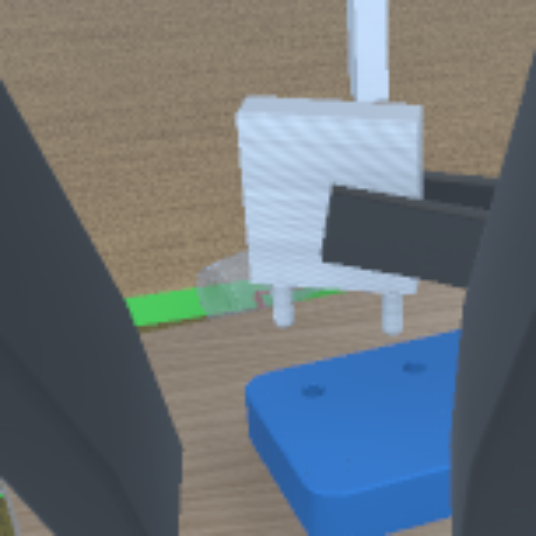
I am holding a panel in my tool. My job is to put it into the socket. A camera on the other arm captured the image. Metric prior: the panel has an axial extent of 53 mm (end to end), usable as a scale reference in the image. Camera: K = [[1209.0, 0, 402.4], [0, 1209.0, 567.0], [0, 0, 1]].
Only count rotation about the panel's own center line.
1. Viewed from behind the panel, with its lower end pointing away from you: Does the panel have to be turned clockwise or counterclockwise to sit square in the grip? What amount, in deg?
13 degrees counterclockwise
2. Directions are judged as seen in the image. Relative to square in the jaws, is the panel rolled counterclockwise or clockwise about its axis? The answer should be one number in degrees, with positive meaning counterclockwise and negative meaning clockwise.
-13
